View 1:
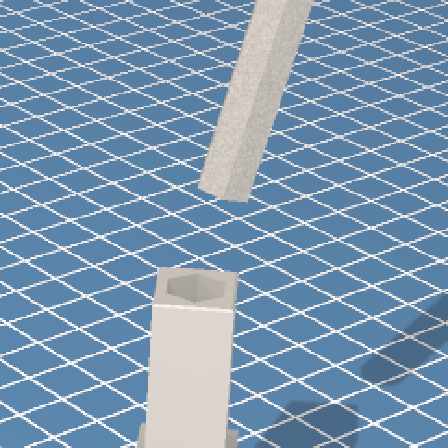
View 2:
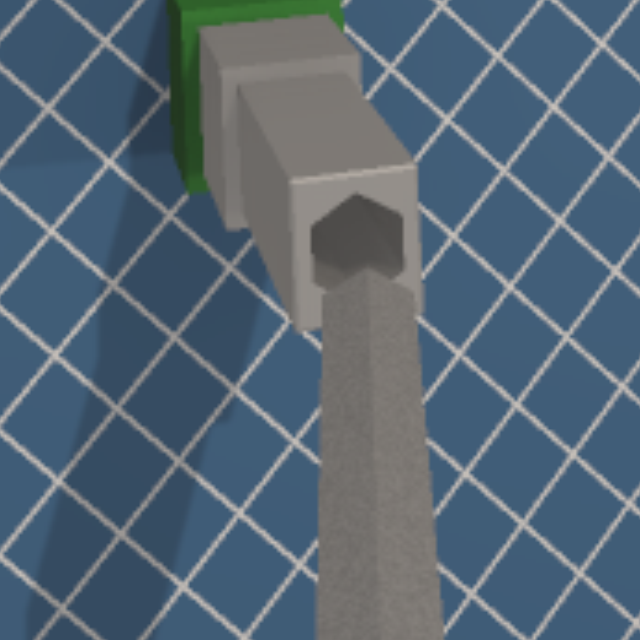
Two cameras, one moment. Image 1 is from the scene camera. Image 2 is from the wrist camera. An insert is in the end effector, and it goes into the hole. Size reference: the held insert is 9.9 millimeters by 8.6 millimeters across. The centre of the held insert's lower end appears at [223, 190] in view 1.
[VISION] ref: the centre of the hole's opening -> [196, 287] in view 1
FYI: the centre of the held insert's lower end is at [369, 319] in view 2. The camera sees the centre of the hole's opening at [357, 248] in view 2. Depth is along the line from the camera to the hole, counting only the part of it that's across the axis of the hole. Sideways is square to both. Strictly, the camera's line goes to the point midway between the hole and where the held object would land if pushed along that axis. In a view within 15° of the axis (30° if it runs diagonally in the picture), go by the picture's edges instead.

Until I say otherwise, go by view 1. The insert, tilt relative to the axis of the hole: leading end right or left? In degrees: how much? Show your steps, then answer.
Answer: Leading end at [223, 190]
30 mm back along its center line: [277, 23]
If it were straight, that would be at [234, 21]
The difference has a component of 43.3 px right
At about 6.17 px/mm, that's 43.3 / 6.17 = 7.0 mm
Its rear end leans asin(7.0 / 30) = 13° that way, so its leading end points left
Answer: Left, 13°
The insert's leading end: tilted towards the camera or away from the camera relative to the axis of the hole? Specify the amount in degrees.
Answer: Towards, 5°
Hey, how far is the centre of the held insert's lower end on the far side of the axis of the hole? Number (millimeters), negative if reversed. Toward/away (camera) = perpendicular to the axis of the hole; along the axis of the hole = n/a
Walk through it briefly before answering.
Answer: View 1: leading end at [223, 190], hole at [196, 287]
View 2: leading end at [369, 319], hole at [357, 248]
Let g be the gap along the axis, d the offset away from view 1's camera, and s the offset to the right in view 1
s ≈ 3.6 mm
In view 1 it looks 16.6 mm out along the axis: 0.9 g + 0.44 d = 16.6
In view 2 it looks 5.5 mm out along the axis: 0.43 g + 0.81 d - 0.4 s = 5.5
Solving: g = 19.3 mm, d = -1.7 mm
Answer: -1.7
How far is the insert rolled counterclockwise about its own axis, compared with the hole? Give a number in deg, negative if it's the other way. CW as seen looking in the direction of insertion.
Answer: 0
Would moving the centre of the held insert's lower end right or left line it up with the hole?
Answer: Left
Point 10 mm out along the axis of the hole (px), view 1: [199, 235]
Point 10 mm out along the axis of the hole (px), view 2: [381, 289]
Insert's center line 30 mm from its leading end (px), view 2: [377, 545]
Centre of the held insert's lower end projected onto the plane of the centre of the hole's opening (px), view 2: [323, 236]
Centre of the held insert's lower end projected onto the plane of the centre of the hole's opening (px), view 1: [216, 293]
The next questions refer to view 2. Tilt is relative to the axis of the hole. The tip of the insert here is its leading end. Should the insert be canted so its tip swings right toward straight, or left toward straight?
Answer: Left
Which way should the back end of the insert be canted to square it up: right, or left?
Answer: It should be canted right.
